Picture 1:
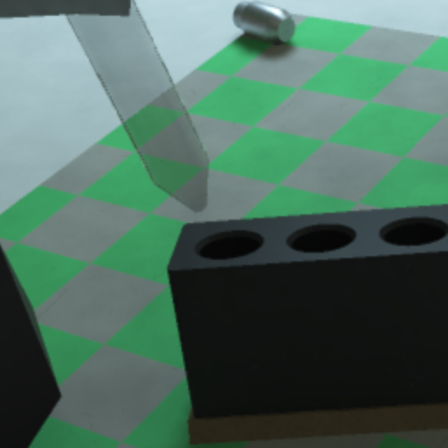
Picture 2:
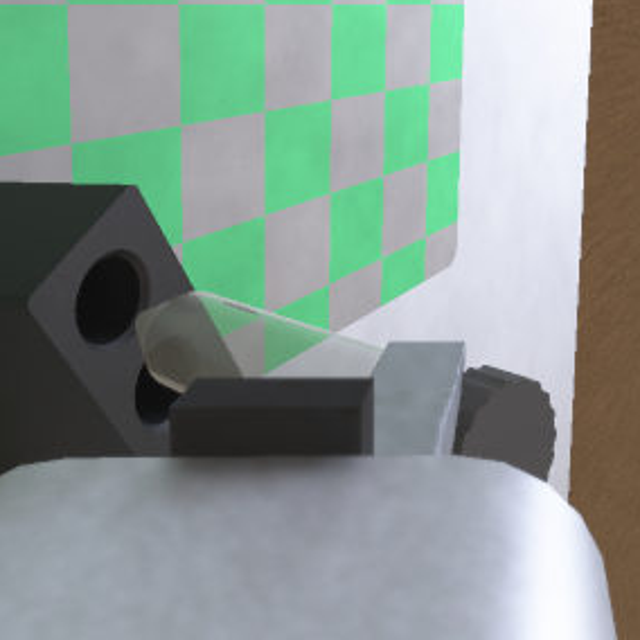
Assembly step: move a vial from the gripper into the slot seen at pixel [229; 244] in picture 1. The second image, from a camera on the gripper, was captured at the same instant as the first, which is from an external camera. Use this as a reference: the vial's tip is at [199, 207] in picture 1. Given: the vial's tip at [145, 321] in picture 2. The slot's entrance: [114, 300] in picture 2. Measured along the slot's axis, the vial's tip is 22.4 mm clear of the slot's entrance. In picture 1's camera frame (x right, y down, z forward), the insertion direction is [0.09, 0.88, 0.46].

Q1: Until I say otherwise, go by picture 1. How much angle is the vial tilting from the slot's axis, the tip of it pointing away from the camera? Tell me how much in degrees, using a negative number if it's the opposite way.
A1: +17
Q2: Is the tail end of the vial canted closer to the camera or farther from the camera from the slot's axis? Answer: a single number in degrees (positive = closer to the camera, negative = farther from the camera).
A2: +17
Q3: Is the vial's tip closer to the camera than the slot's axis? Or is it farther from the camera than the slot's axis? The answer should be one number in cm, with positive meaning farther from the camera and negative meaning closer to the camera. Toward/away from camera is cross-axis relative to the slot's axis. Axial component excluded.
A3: -1.05
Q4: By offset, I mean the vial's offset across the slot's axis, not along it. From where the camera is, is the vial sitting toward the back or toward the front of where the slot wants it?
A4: front
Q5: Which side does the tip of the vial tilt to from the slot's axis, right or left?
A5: Right
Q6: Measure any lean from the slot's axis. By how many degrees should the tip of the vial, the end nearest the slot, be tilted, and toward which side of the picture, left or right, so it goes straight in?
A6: 13° to the left
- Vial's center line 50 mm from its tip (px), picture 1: [150, 109]
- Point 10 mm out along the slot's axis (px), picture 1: [225, 222]
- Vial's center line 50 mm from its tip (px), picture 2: [259, 365]
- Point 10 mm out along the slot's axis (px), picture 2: [144, 302]
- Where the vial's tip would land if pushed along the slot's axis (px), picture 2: [76, 316]
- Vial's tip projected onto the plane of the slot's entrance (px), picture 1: [207, 258]
